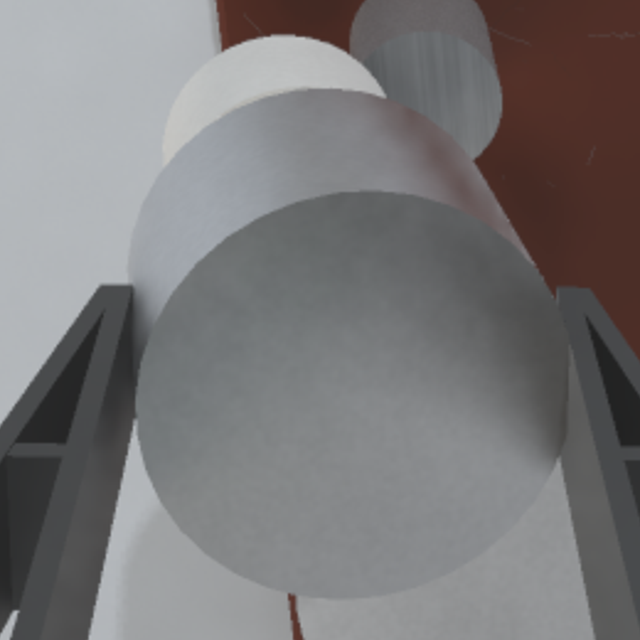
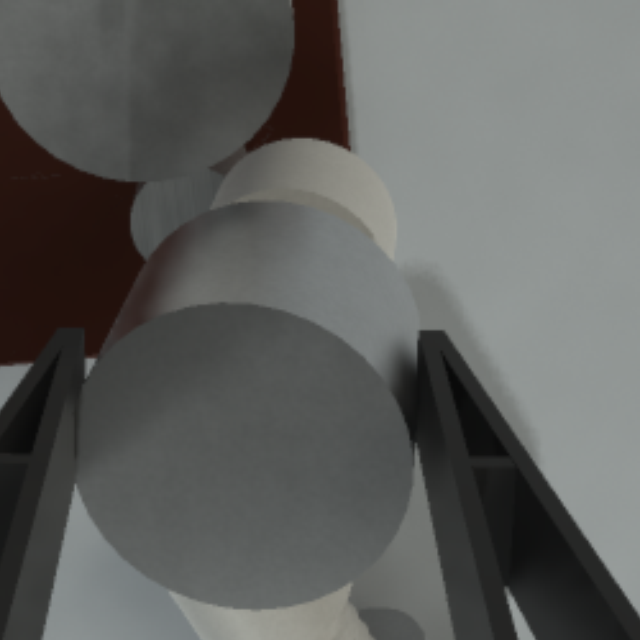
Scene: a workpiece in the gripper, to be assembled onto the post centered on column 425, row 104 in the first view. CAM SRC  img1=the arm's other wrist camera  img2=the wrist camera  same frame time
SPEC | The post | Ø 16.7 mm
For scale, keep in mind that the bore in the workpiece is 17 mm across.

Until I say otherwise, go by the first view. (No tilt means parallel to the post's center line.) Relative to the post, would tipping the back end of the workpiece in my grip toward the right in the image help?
No
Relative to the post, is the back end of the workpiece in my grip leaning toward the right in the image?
Yes
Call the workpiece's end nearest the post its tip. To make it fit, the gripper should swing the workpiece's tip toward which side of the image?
Right
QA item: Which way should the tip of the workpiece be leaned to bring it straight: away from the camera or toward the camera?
The tip should be leaned 2° toward the camera.
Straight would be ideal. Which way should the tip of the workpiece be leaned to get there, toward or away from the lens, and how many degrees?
Toward the lens, 2°
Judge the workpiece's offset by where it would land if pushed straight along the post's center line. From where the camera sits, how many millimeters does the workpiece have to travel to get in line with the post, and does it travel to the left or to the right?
15.6 mm, to the right
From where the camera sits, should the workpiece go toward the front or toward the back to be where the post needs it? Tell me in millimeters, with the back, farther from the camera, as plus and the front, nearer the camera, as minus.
-2.3 mm
